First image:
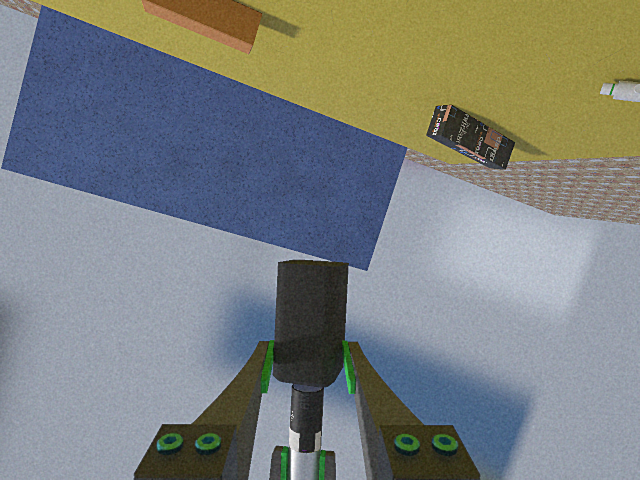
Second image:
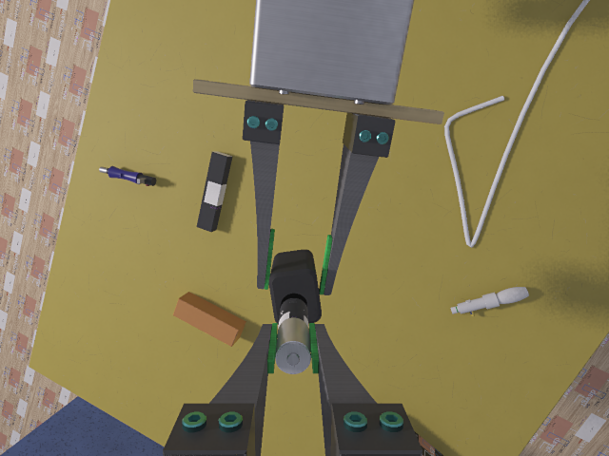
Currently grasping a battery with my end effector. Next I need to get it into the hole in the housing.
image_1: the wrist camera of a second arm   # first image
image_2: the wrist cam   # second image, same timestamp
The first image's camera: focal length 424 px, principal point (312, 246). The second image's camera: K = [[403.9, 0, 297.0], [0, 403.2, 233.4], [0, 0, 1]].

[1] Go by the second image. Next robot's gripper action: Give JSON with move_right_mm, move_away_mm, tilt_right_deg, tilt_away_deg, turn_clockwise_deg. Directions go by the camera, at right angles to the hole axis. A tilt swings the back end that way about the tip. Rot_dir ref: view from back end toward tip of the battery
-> {"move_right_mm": 0.1, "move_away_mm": 0.0, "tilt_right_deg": 0, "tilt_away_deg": 0, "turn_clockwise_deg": 0}
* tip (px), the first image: (307, 386)
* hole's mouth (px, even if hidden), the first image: (308, 371)
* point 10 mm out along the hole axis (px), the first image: (307, 394)
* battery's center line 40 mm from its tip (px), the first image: (303, 475)
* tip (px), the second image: (293, 310)
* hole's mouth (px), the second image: (294, 306)
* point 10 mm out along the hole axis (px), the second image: (294, 313)
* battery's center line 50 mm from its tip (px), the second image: (293, 358)
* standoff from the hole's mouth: 6.5 mm
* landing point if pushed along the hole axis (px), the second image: (293, 306)
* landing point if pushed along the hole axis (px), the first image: (308, 371)
